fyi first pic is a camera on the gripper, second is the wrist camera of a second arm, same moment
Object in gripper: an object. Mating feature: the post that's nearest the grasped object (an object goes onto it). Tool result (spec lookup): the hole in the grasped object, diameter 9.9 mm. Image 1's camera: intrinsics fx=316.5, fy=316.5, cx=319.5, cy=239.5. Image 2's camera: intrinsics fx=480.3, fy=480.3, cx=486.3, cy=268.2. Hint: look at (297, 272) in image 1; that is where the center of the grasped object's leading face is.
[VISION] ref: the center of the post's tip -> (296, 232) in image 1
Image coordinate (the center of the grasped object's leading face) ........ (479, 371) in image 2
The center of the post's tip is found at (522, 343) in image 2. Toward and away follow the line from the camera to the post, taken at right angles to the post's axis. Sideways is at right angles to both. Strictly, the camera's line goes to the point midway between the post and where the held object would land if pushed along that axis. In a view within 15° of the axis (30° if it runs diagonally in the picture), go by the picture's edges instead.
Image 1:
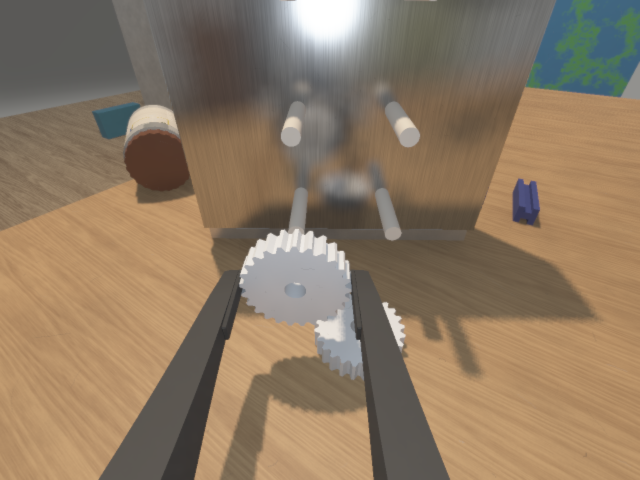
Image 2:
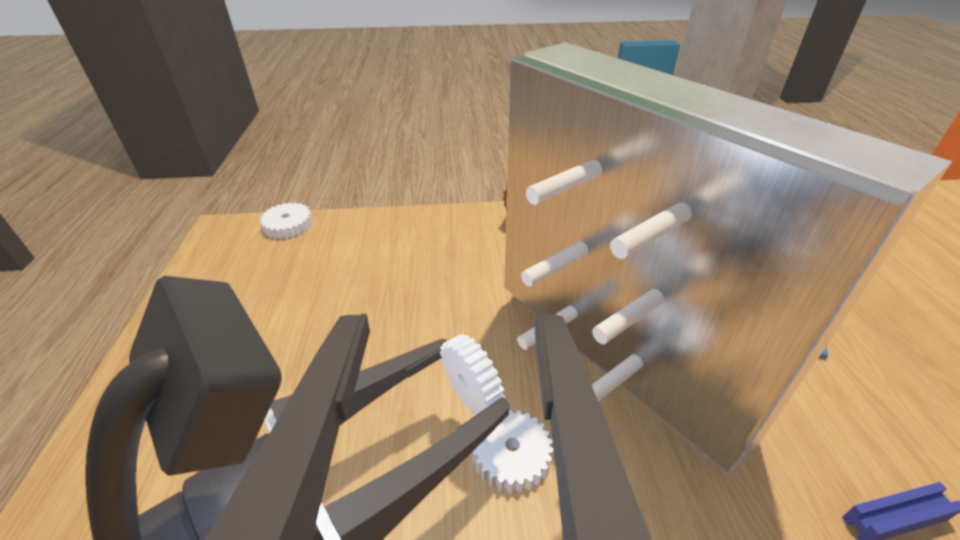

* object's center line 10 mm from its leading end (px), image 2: (465, 379)
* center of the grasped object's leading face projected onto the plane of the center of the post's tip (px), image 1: (302, 226)
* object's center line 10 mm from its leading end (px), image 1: (295, 287)
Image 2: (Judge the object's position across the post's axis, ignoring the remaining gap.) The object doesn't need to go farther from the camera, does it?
Yes, it does.
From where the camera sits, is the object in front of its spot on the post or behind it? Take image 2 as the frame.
in front
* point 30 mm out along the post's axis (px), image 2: (486, 365)
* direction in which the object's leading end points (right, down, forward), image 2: [0.80, -0.39, 0.46]
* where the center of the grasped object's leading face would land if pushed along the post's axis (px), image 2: (526, 341)
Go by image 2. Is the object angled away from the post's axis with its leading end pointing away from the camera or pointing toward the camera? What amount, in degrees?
toward, 1°
